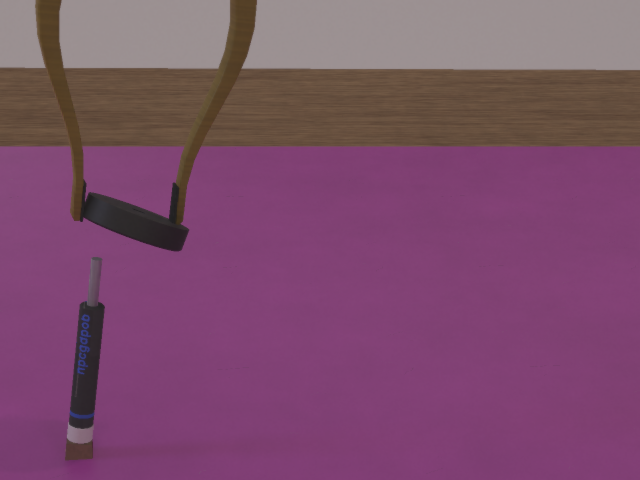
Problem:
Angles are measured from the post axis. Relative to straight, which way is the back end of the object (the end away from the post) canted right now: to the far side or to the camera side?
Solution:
Far side
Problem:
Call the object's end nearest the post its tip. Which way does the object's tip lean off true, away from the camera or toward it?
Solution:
Toward
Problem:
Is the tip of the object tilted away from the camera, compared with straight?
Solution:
No
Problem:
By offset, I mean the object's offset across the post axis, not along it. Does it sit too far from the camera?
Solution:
Yes.
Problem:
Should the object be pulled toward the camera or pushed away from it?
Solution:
pulled
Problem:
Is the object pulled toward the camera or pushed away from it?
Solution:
pushed
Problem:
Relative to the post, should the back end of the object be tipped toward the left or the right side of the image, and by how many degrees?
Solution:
Toward the left side, 15 degrees
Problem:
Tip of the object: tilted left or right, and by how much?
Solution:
Left by 15°
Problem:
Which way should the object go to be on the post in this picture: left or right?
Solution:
left
